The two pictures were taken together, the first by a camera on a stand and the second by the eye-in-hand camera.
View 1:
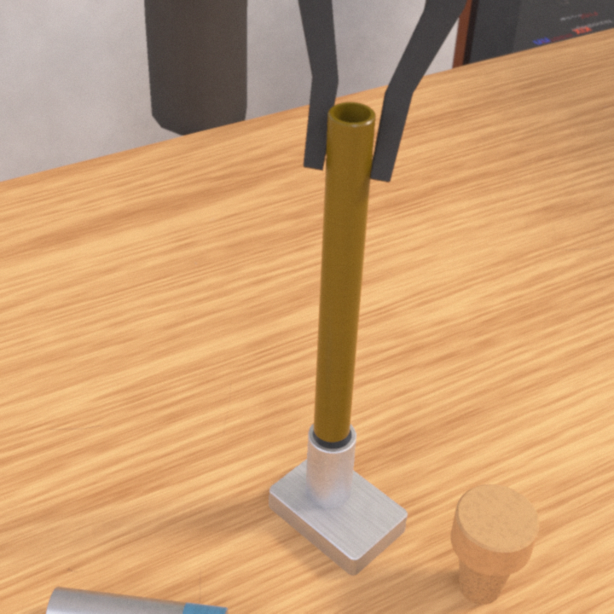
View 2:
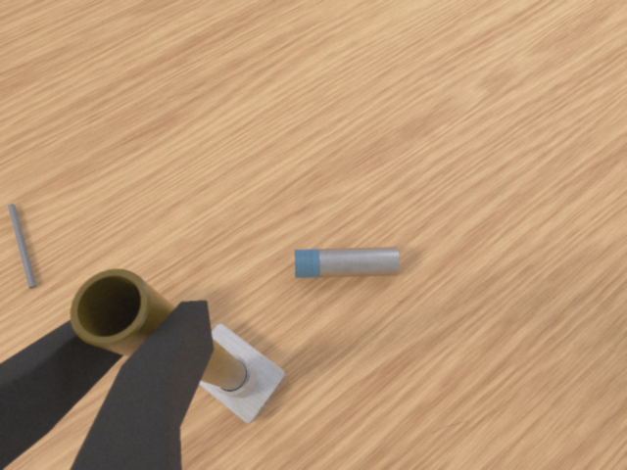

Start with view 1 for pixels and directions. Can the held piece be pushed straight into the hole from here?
Yes. It's lined up and straight, so guide it straight in.
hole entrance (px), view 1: (332, 434)
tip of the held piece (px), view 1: (331, 428)
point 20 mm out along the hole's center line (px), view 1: (334, 399)
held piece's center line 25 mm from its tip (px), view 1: (334, 383)
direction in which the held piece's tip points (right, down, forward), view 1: [-0.03, 0.75, 0.66]
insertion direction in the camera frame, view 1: [-0.03, 0.75, 0.66]
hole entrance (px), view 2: (231, 374)
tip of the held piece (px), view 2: (230, 374)
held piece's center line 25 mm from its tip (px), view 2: (221, 368)
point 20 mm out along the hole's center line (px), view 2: (223, 370)
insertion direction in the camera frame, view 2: [-0.02, 0.39, 0.92]
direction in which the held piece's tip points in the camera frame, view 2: [-0.02, 0.39, 0.92]
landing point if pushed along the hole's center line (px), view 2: (231, 374)
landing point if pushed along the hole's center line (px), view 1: (331, 434)
